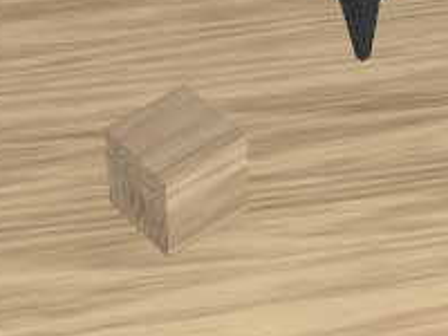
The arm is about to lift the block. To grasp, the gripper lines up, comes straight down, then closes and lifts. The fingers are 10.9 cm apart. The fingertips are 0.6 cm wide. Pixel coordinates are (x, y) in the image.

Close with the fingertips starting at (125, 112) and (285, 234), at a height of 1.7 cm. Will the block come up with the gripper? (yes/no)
yes
